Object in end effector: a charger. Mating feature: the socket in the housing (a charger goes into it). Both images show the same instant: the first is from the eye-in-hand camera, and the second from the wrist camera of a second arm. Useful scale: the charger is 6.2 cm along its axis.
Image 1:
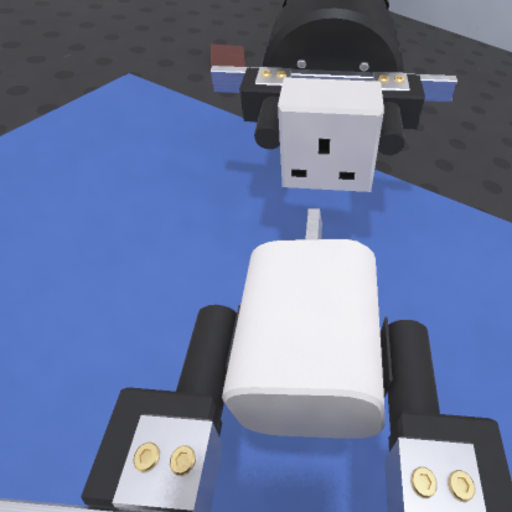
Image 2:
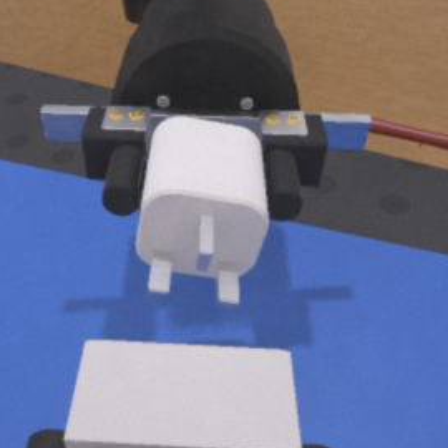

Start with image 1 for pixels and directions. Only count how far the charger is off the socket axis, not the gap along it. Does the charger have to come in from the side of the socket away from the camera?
No
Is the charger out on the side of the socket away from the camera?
No
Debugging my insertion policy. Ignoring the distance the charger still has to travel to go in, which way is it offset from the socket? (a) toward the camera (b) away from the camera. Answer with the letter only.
a
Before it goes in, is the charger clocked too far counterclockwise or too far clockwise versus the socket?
counterclockwise
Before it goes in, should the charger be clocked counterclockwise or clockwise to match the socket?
clockwise
